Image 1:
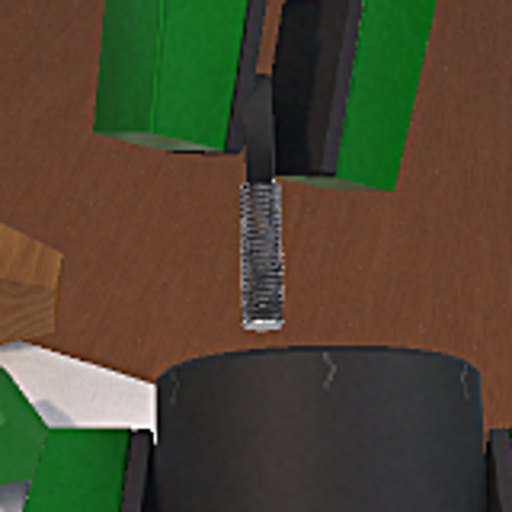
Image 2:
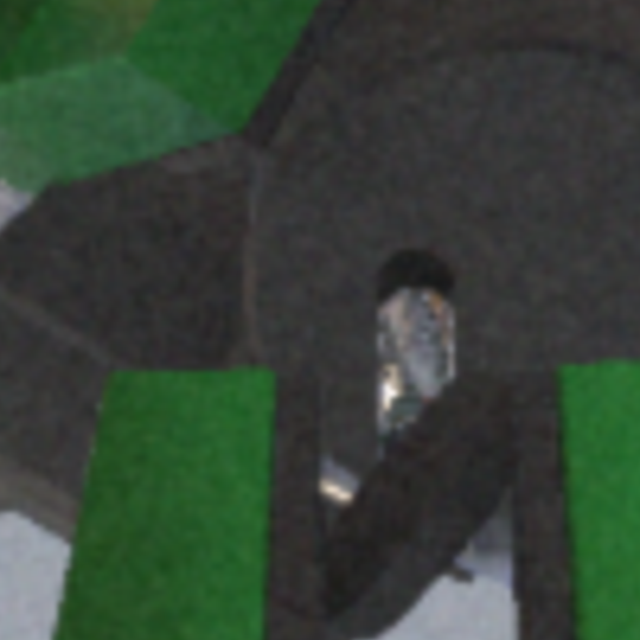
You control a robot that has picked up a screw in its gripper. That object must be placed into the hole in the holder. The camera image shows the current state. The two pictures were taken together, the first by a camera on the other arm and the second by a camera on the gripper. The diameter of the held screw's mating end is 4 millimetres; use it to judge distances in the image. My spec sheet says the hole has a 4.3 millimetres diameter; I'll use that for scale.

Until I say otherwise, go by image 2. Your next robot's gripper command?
It's lined up and straight, so slide it straight in.
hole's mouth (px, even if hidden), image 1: (263, 371)
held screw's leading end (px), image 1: (262, 326)
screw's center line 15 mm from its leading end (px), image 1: (260, 172)
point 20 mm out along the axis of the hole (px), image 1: (260, 164)
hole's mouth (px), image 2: (414, 283)
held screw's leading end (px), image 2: (416, 319)
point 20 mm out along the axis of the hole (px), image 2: (417, 475)
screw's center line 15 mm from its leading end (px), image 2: (418, 467)
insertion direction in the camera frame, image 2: [-0.03, -0.43, 0.90]
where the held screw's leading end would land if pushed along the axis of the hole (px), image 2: (415, 283)
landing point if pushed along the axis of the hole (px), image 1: (263, 371)
